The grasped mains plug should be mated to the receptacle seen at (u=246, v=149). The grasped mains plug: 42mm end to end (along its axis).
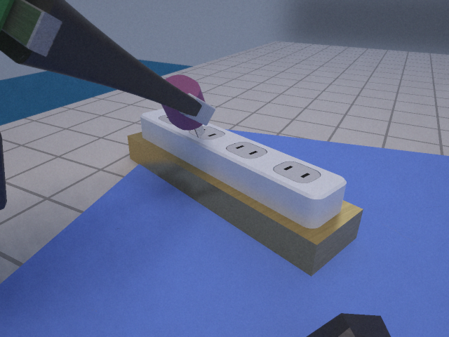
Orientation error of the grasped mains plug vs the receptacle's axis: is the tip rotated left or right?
right
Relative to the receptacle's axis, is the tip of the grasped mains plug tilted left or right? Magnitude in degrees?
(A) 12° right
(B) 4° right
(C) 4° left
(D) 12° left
A
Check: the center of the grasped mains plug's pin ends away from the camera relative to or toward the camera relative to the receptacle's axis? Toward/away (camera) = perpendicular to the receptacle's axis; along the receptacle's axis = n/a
away
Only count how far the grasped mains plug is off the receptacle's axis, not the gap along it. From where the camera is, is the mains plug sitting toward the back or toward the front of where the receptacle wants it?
back
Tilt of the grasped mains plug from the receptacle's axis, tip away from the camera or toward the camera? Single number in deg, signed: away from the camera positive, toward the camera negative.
30
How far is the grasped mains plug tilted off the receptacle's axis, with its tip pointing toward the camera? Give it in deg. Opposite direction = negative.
-30
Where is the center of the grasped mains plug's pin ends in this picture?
(195, 131)
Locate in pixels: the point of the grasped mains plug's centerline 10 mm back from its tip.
(191, 122)
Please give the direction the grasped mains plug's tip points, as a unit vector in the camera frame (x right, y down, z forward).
[0.19, 0.52, 0.83]
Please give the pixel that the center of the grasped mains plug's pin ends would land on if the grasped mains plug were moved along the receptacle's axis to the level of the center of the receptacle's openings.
(195, 140)
